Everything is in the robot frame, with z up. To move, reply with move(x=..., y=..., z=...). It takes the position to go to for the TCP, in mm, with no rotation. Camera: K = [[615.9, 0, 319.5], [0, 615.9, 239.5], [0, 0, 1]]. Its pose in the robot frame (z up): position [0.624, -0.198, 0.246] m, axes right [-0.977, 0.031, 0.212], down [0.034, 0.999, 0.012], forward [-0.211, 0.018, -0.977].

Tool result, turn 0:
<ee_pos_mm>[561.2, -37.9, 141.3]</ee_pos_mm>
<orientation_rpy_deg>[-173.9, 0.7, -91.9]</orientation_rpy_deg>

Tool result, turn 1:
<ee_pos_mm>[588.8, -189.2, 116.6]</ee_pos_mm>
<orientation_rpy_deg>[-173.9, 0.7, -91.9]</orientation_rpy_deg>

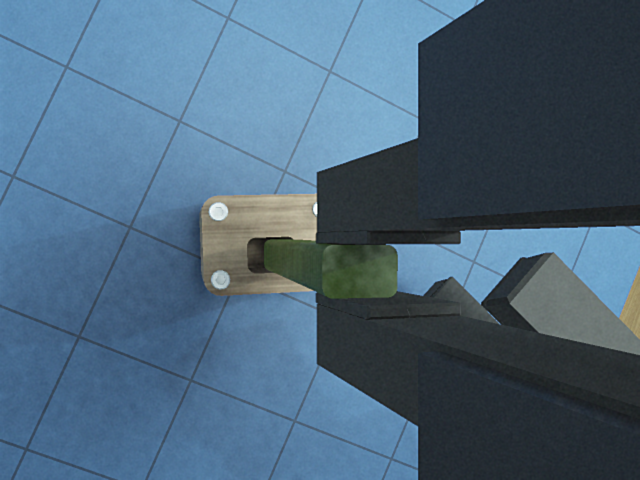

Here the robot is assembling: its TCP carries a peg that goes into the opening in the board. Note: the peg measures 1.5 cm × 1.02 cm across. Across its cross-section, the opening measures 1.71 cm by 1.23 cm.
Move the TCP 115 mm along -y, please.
move(x=588.8, y=-304.2, z=116.6)
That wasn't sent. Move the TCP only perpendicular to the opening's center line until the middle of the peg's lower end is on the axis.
move(x=592.8, y=-189.1, z=116.6)
